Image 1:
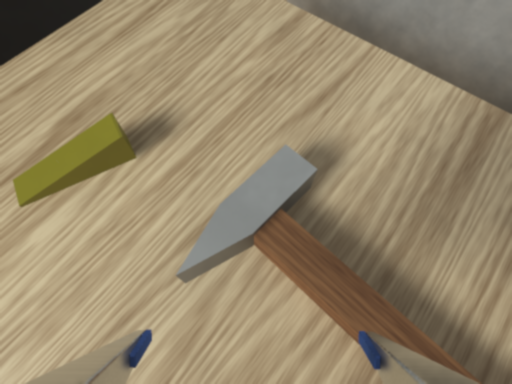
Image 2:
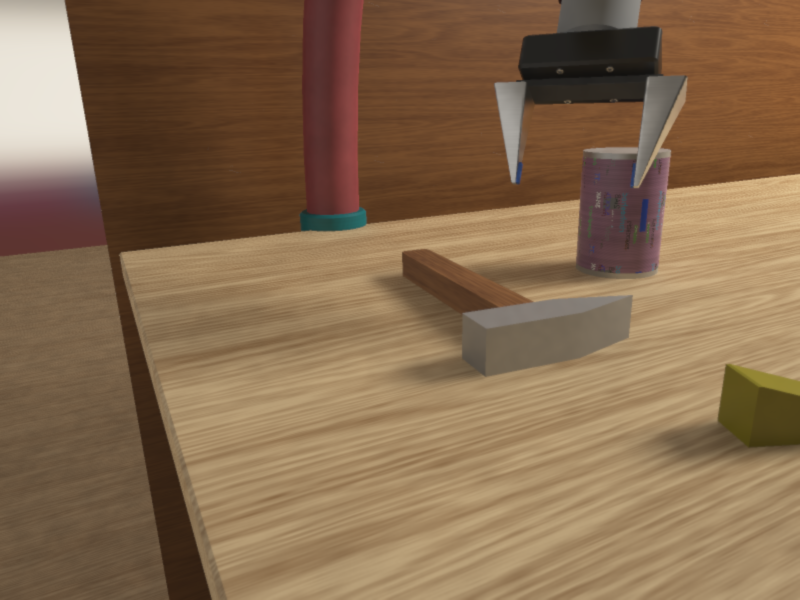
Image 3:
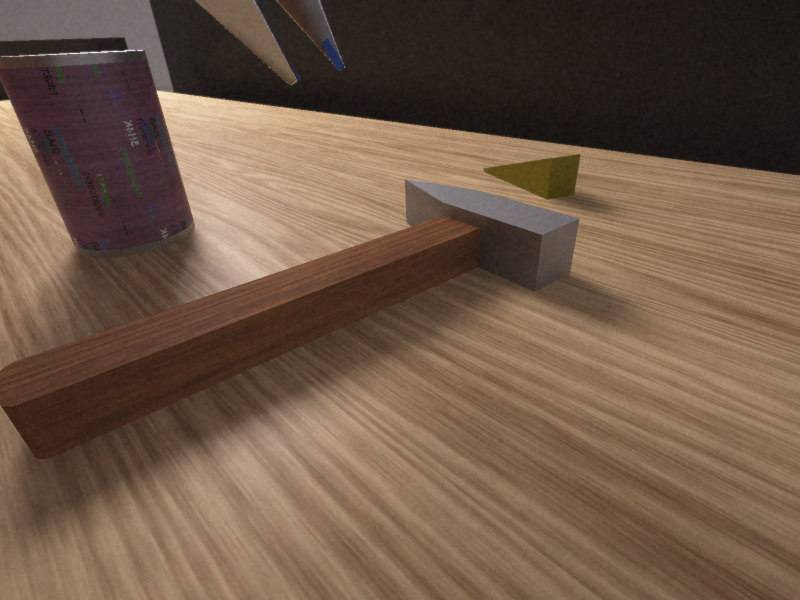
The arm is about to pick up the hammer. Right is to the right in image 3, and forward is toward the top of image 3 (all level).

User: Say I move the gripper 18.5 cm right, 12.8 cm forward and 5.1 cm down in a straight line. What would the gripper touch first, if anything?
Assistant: Nothing
